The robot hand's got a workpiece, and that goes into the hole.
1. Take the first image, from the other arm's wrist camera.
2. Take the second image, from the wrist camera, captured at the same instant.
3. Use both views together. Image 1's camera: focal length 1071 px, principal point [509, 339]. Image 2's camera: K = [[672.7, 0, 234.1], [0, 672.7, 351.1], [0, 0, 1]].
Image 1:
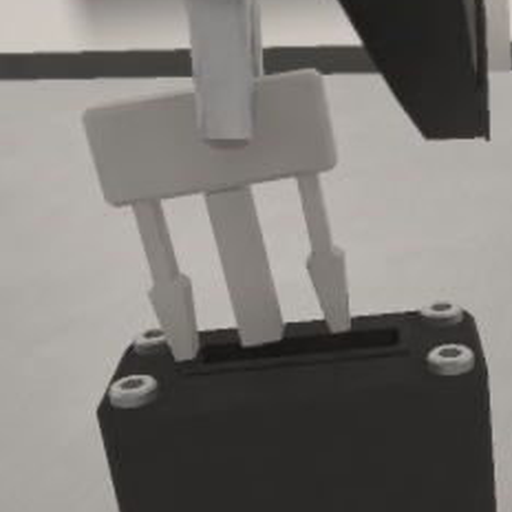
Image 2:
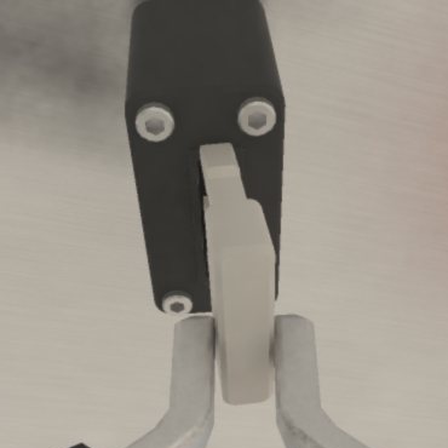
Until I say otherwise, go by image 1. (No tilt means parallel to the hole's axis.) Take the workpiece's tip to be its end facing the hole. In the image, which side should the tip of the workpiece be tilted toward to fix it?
Left

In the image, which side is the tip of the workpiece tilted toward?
Right

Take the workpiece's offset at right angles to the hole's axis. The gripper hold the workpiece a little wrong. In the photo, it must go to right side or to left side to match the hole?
Right side

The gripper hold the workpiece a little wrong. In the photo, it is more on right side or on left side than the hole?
Left side

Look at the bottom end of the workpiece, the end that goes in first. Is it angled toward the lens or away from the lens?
toward
